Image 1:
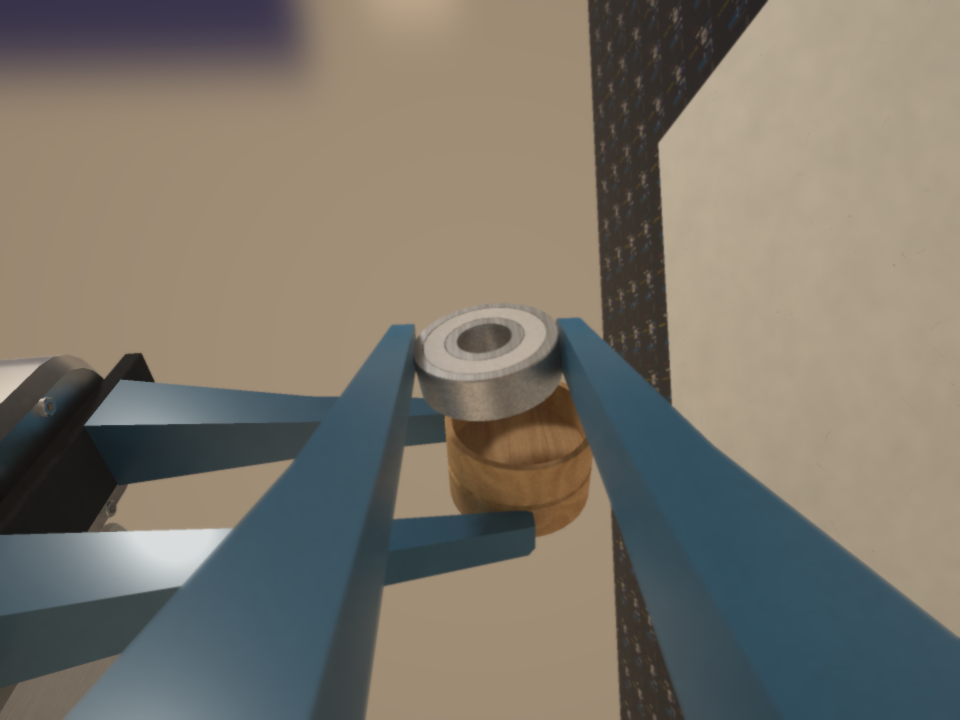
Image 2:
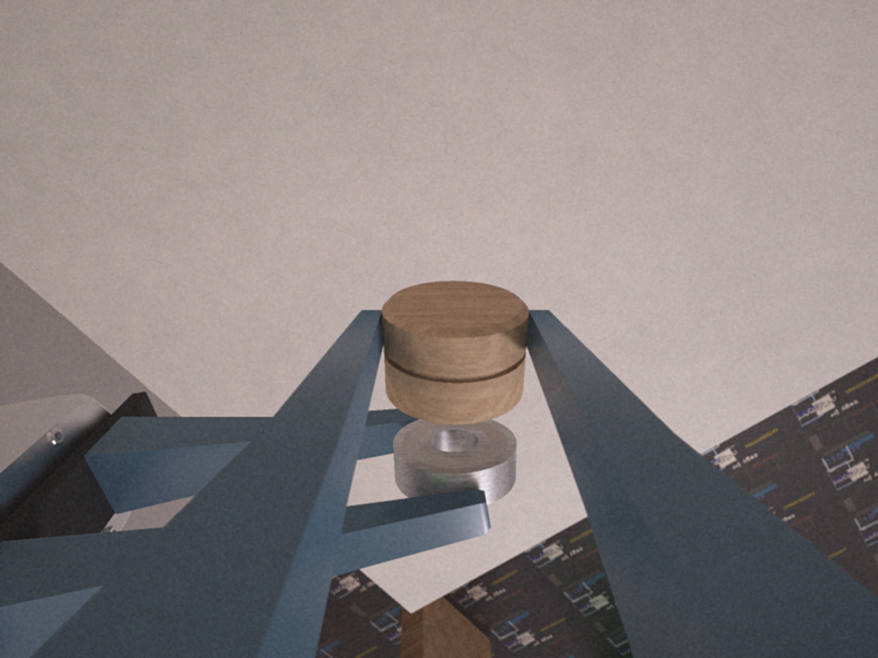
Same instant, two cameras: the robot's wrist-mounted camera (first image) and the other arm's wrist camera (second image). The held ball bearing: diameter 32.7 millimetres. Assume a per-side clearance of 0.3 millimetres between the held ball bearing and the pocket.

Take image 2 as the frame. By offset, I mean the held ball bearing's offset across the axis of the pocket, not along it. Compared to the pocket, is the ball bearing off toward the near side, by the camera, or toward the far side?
Toward the near side, 6.9 mm.

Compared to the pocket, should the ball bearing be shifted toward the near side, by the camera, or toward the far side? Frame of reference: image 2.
Toward the far side, 6.9 mm.

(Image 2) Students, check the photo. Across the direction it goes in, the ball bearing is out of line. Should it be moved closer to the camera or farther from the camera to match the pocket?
Farther

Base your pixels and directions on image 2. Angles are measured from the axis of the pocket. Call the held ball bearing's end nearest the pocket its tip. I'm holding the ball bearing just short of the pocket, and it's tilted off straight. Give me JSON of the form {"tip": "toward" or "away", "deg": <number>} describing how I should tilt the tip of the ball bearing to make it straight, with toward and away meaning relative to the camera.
{"tip": "toward", "deg": 8}

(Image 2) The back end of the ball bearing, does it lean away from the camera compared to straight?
No

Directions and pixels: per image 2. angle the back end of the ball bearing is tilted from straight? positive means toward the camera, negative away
+8°

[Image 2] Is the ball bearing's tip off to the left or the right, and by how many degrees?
The left, 2°

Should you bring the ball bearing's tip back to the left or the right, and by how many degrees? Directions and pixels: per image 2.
The right, 2°
